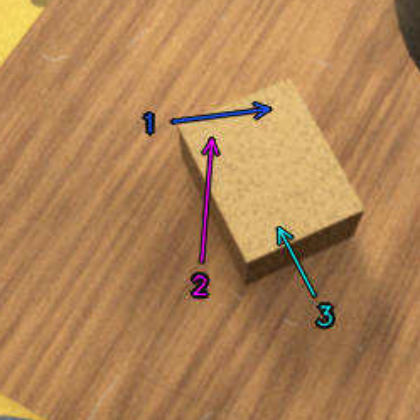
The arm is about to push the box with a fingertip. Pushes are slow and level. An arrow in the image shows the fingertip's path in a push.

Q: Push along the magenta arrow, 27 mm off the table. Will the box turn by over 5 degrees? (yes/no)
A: yes
